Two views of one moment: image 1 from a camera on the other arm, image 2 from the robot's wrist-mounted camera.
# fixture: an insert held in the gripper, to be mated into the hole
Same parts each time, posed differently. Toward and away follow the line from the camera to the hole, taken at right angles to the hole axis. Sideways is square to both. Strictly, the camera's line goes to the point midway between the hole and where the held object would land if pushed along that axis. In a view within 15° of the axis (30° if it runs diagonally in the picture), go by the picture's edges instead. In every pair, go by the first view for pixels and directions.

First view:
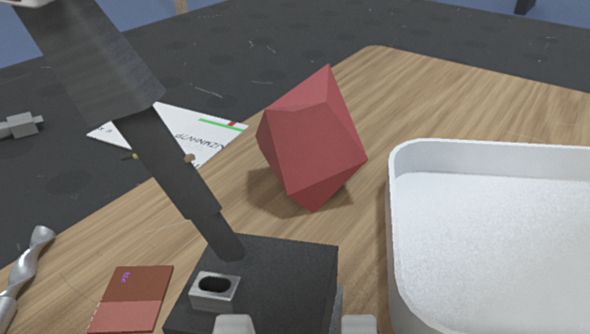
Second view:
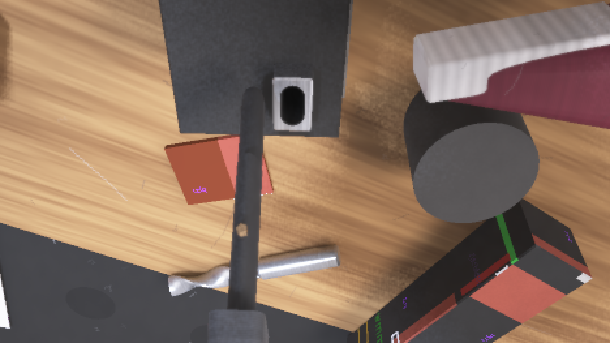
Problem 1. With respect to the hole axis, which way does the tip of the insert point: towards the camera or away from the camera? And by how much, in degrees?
towards, 10.3°
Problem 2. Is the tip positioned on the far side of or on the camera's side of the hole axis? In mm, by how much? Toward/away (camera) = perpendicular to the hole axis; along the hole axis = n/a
far side, 5 mm
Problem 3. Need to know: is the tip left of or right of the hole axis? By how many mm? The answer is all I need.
right, 7 mm
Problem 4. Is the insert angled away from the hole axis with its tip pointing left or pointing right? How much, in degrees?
right, 19.3°
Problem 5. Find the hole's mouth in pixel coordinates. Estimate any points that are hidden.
[214, 284]
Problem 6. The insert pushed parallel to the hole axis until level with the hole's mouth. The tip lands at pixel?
[236, 264]

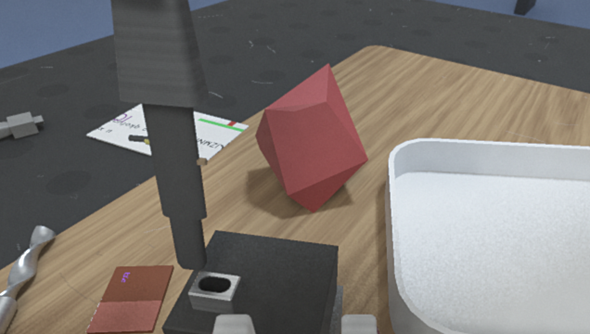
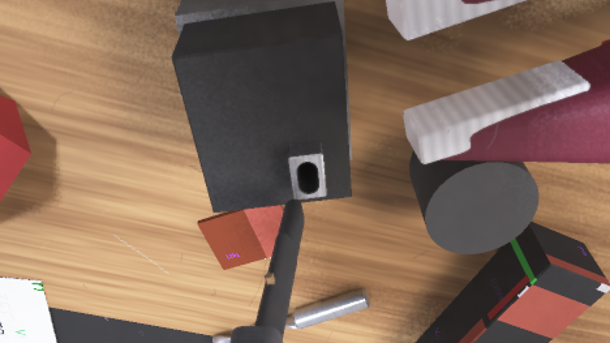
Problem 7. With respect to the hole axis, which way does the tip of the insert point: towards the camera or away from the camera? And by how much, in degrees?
towards, 6.9°
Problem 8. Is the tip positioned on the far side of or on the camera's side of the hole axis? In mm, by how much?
far side, 7 mm
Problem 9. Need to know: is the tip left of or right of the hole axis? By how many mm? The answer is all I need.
left, 4 mm
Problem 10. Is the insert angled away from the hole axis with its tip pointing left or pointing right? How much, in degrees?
left, 4.6°
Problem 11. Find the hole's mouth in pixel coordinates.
[214, 284]
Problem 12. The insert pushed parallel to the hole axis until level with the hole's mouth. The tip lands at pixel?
[194, 269]

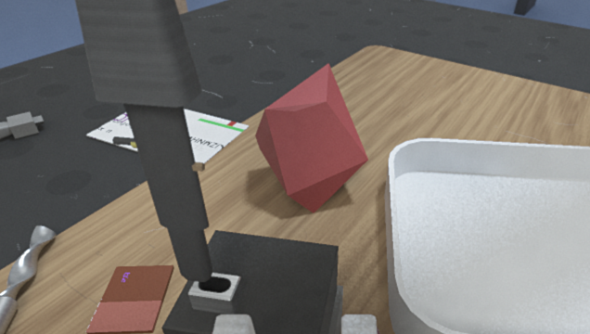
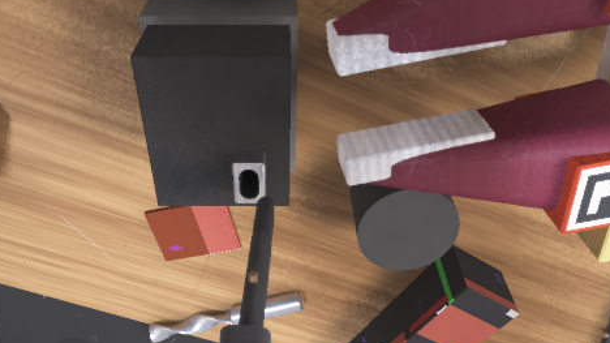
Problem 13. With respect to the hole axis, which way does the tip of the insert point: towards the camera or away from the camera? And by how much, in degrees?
towards, 3.3°
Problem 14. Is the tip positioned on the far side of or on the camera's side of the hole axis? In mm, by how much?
camera's side, 3 mm
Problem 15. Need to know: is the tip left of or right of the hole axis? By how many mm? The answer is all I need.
left, 3 mm
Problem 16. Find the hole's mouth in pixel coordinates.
[214, 284]
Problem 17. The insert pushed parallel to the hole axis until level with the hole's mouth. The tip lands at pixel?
[203, 297]

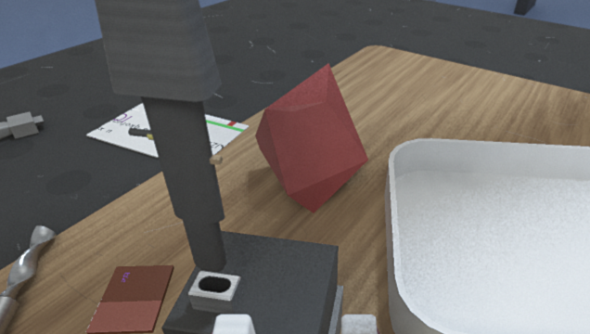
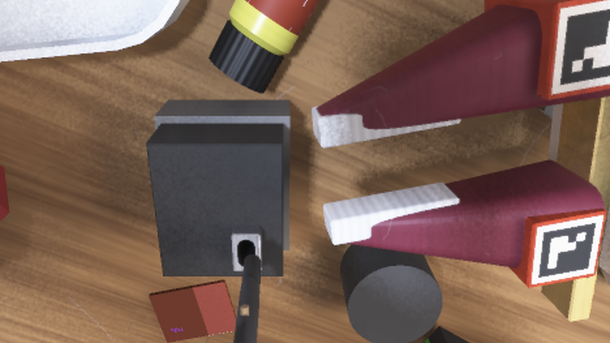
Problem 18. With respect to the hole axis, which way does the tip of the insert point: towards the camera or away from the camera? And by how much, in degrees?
0.0°
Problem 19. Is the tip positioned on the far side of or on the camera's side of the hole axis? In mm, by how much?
camera's side, 3 mm
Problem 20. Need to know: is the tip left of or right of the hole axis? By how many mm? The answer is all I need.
0 mm
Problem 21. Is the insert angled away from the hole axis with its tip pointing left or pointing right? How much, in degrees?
0.0°
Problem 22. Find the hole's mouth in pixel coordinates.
[214, 284]
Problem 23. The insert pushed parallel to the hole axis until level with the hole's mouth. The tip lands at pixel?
[218, 292]

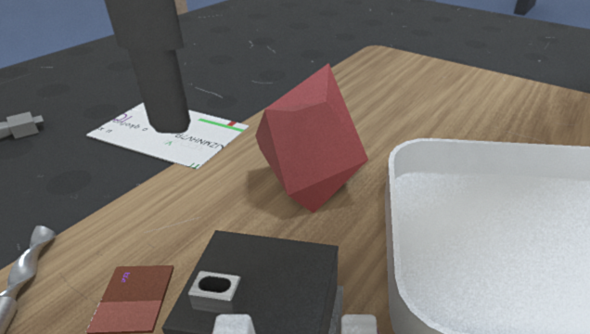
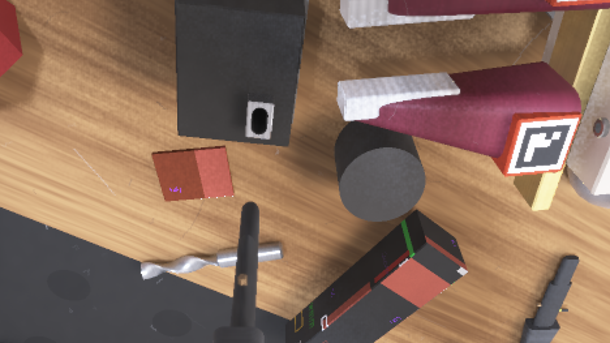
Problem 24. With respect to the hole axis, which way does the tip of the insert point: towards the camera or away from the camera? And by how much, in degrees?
0.0°
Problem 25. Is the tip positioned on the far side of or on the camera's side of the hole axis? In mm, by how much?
far side, 1 mm
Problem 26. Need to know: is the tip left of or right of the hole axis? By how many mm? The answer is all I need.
left, 1 mm
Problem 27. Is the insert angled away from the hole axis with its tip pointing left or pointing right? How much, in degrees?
0.0°
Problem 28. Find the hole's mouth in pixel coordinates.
[214, 284]
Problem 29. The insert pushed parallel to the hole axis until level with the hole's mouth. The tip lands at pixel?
[210, 282]

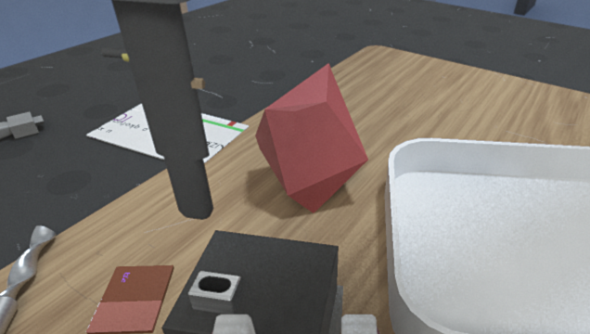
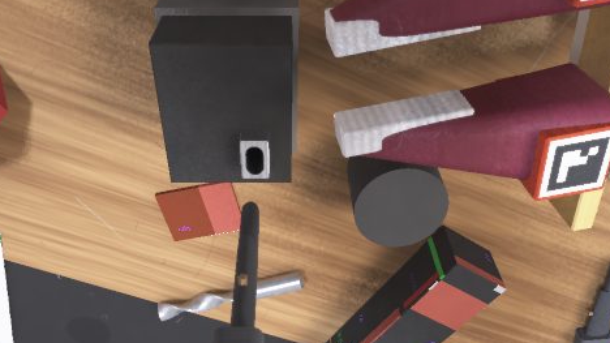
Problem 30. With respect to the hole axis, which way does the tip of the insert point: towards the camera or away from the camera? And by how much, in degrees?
0.0°
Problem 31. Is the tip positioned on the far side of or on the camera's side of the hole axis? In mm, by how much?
0 mm
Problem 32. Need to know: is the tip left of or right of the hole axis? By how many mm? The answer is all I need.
0 mm
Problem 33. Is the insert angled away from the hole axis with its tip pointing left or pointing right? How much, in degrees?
0.0°
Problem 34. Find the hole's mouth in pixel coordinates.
[214, 284]
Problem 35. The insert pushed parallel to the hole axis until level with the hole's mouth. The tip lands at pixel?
[214, 284]
